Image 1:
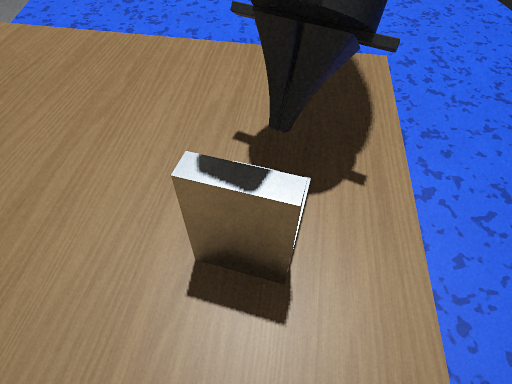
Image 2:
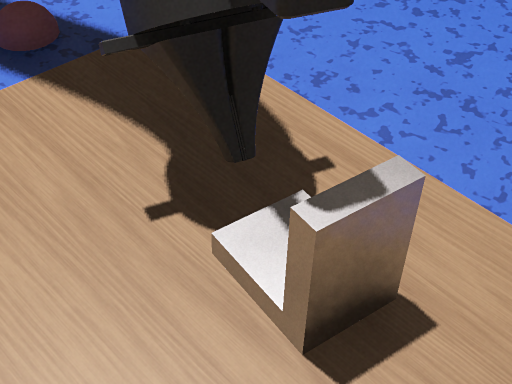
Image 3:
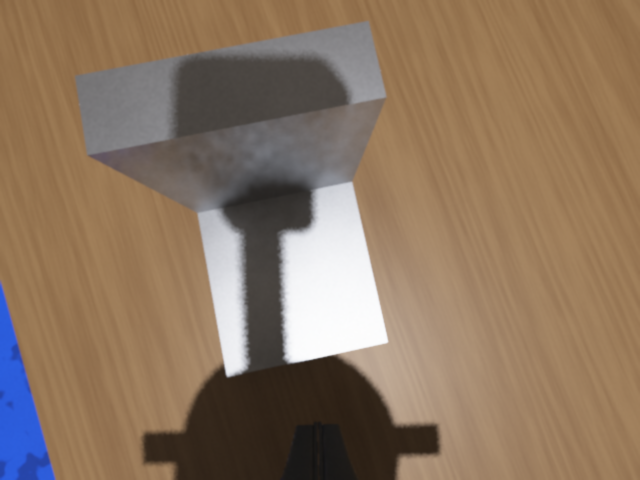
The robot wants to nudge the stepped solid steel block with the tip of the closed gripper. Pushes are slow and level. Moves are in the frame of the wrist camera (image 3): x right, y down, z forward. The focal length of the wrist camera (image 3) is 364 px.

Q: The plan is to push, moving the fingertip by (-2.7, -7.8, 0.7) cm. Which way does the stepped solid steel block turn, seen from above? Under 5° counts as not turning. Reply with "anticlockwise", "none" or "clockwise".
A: clockwise

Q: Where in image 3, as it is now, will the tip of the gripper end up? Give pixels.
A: (223, 151)

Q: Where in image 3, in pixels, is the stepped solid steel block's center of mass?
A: (275, 211)

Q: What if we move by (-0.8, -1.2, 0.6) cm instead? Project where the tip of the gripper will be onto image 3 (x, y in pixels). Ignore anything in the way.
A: (291, 383)

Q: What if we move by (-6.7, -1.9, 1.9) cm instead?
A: (107, 346)

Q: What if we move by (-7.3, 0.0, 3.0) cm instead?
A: (111, 390)
